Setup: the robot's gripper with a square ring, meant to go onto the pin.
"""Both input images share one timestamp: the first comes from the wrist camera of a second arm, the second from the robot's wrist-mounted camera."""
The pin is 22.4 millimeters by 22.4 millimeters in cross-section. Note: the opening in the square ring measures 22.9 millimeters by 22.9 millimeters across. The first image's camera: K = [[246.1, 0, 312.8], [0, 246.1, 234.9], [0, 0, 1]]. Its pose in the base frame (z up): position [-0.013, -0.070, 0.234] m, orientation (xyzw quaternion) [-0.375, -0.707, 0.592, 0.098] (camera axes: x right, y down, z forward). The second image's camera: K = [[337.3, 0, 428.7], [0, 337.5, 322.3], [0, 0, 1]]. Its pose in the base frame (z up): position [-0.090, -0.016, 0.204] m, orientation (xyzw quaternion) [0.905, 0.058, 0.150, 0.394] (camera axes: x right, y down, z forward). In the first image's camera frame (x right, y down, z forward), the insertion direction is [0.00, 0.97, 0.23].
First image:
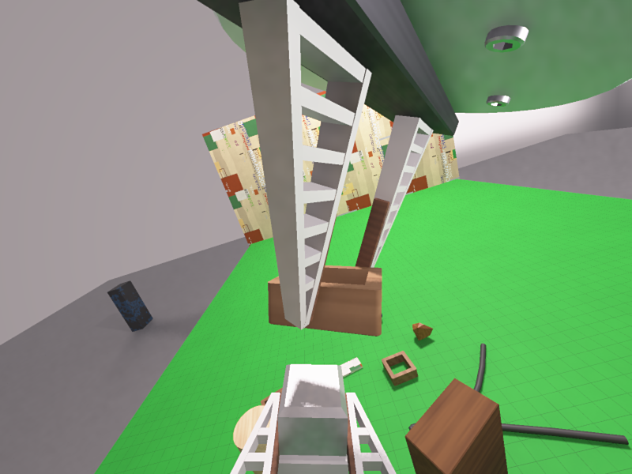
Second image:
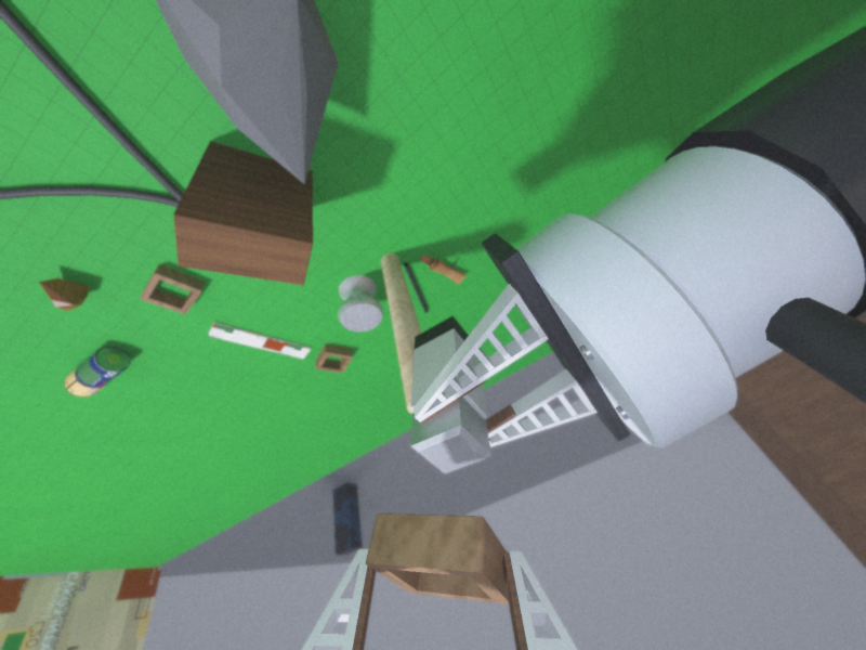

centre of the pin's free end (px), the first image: (313, 383)
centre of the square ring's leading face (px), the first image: (331, 310)
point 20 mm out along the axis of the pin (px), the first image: (313, 334)
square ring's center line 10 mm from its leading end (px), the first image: (331, 280)
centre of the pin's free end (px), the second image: (451, 455)
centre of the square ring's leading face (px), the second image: (445, 534)
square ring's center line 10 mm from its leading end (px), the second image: (441, 575)
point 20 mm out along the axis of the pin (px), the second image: (454, 510)
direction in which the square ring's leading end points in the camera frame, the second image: [0.15, -0.67, 0.73]
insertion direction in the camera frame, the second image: [0.01, -0.59, 0.81]
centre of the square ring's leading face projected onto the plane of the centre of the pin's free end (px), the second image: (442, 447)
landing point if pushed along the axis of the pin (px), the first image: (330, 383)
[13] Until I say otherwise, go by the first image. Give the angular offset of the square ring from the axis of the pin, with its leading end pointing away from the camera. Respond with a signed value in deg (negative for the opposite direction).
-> -10
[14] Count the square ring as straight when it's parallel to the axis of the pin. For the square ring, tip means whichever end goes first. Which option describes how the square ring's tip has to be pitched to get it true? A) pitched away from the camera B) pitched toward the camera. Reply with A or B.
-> A
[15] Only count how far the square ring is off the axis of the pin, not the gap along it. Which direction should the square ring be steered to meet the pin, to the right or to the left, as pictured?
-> It should be steered to the left.
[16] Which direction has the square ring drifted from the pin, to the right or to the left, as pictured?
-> It has drifted to the right.
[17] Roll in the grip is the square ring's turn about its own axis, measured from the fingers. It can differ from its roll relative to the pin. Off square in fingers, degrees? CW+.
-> -19°
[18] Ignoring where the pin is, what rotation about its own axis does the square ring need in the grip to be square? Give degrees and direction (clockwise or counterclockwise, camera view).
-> 19° clockwise
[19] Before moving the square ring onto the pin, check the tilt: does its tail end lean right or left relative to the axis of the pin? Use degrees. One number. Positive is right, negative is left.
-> -1
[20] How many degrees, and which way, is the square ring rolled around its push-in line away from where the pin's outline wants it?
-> 15° clockwise.
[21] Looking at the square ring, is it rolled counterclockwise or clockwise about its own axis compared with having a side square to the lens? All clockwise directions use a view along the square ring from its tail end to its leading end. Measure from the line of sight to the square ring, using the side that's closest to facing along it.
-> clockwise
